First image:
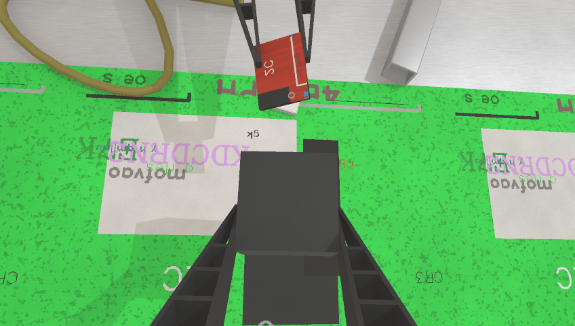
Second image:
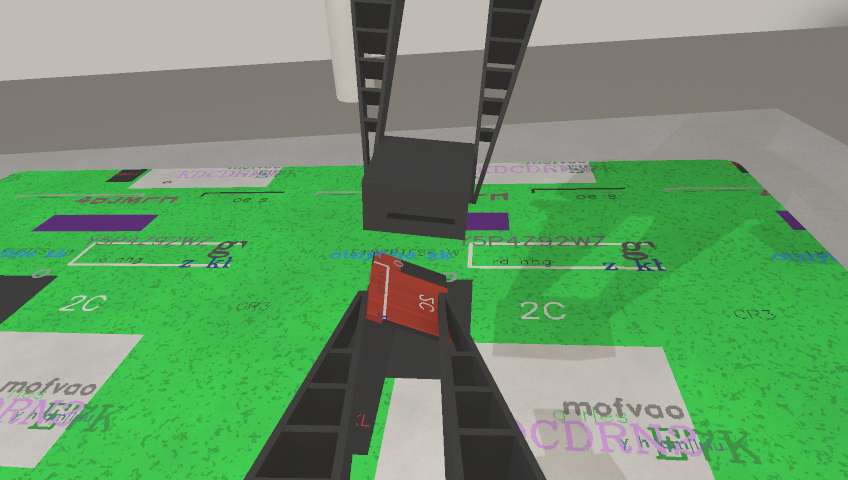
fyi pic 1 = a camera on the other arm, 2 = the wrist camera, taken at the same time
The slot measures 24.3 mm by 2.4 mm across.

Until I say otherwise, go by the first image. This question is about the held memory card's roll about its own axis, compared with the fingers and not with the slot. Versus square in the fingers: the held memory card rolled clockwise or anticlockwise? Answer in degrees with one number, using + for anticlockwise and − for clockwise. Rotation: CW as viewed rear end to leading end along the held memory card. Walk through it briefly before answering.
Across its leading end, its midline runs from x=259, y=110 to x=309, y=98
Square in the fingers, that would run from x=257, y=107 to x=310, y=102
So it's rolled about 21° clockwise
So: -21
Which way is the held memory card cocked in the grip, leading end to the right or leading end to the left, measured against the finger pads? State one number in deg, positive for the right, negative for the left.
0
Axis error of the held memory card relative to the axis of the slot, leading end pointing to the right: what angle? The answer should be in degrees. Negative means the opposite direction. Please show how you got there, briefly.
Leading end at x=284, y=104
30 mm back along its center line: x=277, y=44
If it were straight, that would be at x=285, y=47
The difference has a component of 8.7 px to the left
At about 2.13 px/mm, that's 8.7 / 2.13 = 4.1 mm
Its rear end leans asin(4.1 / 30) = 8° that way, so its leading end points to the right
So: 8
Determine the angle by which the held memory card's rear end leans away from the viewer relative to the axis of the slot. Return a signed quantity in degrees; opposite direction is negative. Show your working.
Leading end at x=284, y=104
30 mm back along its center line: x=277, y=44
If it were straight, that would be at x=285, y=47
The difference has a component of 4.4 px toward the viewer
At about 1.32 px/mm, that's 4.4 / 1.32 = 3.3 mm
Its rear end leans asin(3.3 / 30) = 6° that way, so its leading end points away from the viewer
So: -6
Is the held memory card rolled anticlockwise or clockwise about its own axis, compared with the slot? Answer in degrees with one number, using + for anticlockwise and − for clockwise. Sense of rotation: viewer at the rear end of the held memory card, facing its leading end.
-21
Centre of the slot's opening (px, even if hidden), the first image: x=283, y=162
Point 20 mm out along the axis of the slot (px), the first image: x=284, y=119
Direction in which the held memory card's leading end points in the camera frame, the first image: [0.11, 0.97, -0.20]
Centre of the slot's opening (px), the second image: x=420, y=218
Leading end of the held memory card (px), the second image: x=409, y=265
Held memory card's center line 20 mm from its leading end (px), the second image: x=409, y=302
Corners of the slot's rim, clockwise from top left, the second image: x=386, y=212, x=454, y=219, x=454, y=224, x=386, y=218
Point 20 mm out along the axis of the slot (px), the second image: x=412, y=251
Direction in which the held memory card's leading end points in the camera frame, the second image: [-0.02, -0.49, 0.87]
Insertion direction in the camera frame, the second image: [0.12, -0.57, 0.81]
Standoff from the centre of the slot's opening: 27.1 mm
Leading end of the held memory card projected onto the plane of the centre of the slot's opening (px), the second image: x=420, y=218
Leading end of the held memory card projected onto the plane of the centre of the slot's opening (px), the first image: x=282, y=162
